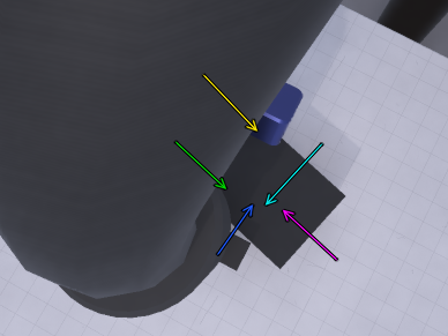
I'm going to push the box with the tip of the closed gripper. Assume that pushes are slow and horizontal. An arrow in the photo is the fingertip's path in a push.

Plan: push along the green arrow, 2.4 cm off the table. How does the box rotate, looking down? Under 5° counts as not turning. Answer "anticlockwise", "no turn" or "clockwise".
anticlockwise
